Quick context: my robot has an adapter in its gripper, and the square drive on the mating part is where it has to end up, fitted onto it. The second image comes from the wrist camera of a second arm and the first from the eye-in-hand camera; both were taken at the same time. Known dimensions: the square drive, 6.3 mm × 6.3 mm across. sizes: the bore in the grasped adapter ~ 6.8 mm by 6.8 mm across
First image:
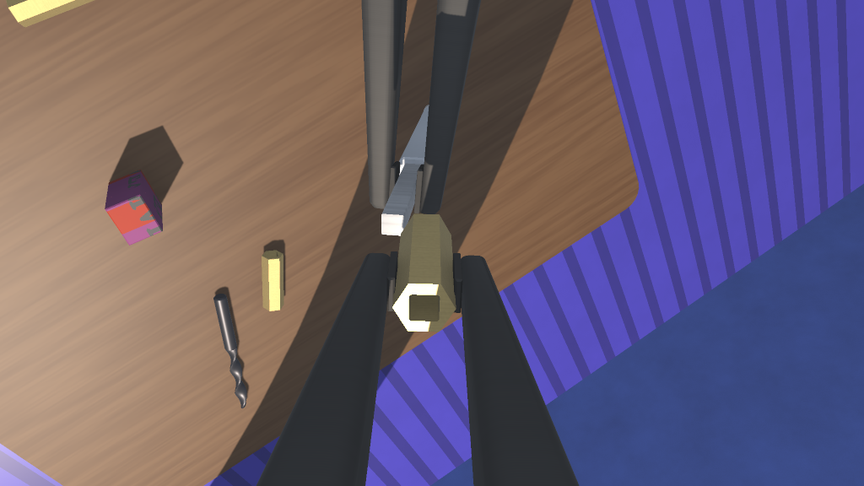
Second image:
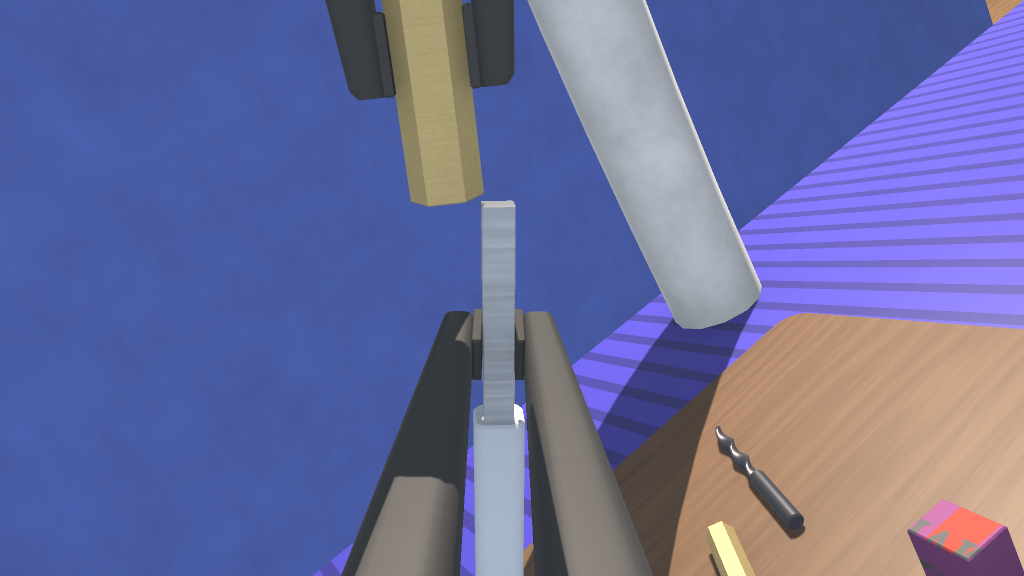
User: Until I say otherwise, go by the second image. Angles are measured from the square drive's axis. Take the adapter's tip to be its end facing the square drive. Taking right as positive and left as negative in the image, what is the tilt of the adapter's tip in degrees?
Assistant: 6°
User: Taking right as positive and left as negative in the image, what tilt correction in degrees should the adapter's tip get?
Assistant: -6°
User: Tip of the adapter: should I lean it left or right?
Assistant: Left.
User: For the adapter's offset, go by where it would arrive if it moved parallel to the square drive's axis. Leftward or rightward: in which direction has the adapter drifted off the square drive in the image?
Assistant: Leftward
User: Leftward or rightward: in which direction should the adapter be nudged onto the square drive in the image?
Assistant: Rightward
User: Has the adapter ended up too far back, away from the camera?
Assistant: Yes
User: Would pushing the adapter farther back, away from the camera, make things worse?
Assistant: Yes
